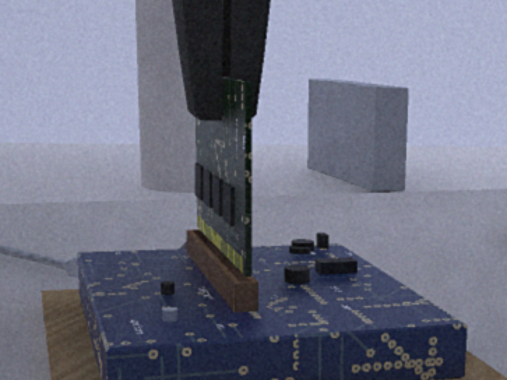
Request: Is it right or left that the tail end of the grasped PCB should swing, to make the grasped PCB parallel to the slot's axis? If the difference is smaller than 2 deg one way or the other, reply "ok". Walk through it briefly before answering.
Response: Bottom at (221, 249)
30 mm back along its center line: (220, 134)
If it were straight, that would be at (219, 134)
The difference has a component of 0.6 px right
At about 3.98 px/mm, that's 0.6 / 3.98 = 0.2 mm
Its tail end leans asin(0.2 / 30) = 0° that way
Answer: ok
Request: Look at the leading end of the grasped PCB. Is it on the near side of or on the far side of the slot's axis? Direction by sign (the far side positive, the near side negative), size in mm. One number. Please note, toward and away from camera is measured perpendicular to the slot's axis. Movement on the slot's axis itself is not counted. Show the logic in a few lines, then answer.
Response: Bottom at (221, 249), slot at (218, 252)
Gap along the axis ≈ 1.5 mm
Pushed straight in, it lands at (221, 255)
Its miss has a component of 2.1 px to the near side
Scale that way ≈ 0.77 px/mm
Offset = 2.1 / 0.77 = 2.7 mm
Answer: -2.7
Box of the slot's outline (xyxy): [192, 230, 250, 281]
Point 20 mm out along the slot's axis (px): (217, 178)
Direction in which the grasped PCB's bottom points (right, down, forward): [-0.05, 0.97, 0.25]
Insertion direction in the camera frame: [-0.04, 0.97, 0.26]
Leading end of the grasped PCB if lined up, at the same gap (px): (218, 247)
